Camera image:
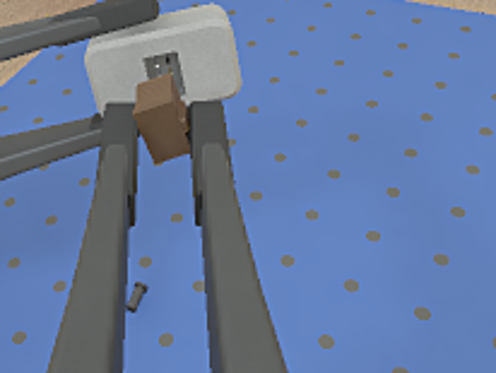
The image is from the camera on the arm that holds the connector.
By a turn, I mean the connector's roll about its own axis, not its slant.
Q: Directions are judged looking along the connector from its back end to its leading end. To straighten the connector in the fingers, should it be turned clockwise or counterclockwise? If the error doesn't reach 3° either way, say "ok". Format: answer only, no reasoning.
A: clockwise
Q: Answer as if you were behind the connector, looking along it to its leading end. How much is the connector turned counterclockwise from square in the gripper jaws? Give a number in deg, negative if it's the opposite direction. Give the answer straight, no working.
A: +19.9
